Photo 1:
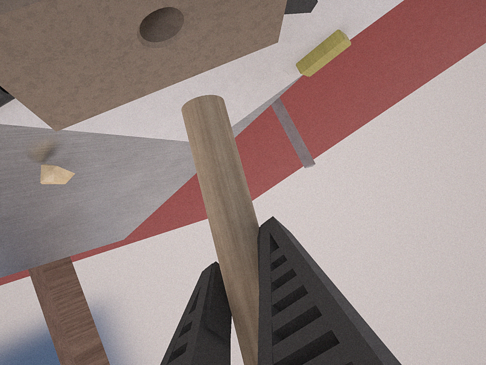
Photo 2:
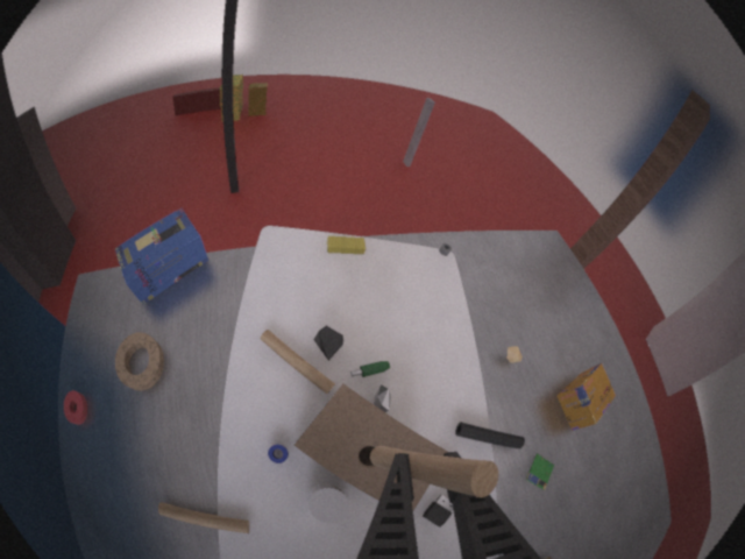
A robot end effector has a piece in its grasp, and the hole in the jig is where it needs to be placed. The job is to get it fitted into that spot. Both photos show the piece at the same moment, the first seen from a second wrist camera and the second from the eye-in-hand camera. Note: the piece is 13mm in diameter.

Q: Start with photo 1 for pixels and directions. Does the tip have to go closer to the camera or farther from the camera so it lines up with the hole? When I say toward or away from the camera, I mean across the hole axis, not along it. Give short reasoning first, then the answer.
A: Photo 1: tip at [203, 106], hole at [163, 28]
Photo 2: tip at [380, 456], hole at [369, 456]
Let g be the gap along the axis, d the offset away from photo 1's camera, and s the offset to the right in photo 1
s ≈ 0.3 mm
In photo 1 it looks 23.0 mm out along the axis: 0.8 g + 0.6 d = 23.0
In photo 2 it looks -0.9 mm across the axis (down is positive): -0.96 d - 0.28 s = -0.9
Solving: g = 28.1 mm, d = 0.8 mm
=> closer
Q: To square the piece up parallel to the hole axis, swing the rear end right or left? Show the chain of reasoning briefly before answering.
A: Tip at [203, 106]
50 mm back along its center line: [247, 275]
If it were straight, that would be at [279, 262]
The difference has a component of 34.5 px left
At about 3.75 px/mm, that's 34.5 / 3.75 = 9.2 mm
Its rear end leans asin(9.2 / 50) = 11° that way, so its tip points right
=> right
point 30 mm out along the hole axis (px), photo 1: [203, 110]
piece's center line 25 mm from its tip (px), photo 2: [401, 462]
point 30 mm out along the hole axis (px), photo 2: [381, 457]
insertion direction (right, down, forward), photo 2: [-0.23, 0.56, 0.79]
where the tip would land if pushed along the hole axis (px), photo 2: [369, 454]
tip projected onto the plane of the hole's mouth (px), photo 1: [165, 29]
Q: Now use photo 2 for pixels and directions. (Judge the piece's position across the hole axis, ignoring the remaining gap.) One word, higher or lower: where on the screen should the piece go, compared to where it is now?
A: lower
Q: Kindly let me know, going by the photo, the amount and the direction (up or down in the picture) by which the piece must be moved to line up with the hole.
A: Down, 0.9 mm
